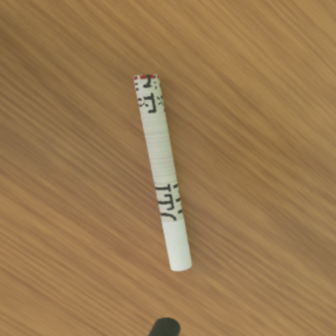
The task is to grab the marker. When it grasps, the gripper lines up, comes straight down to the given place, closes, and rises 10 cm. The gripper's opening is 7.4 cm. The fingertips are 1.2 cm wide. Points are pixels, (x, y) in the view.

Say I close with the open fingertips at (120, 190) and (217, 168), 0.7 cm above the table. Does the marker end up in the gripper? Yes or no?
Yes
